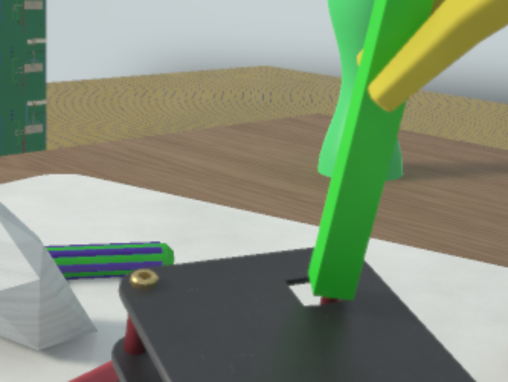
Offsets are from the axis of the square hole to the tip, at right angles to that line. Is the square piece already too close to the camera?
Yes
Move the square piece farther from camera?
Yes
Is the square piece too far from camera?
No
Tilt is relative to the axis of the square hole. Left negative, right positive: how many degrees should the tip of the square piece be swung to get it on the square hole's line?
2°
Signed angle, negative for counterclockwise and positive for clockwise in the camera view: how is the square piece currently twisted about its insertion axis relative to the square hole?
21°
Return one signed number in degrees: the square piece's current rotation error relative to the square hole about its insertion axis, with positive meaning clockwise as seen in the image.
21
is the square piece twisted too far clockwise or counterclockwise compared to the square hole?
clockwise
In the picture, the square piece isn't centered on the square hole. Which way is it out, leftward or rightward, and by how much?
Rightward, 3.0 mm
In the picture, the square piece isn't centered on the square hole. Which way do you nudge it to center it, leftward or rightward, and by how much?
Leftward, 3.0 mm
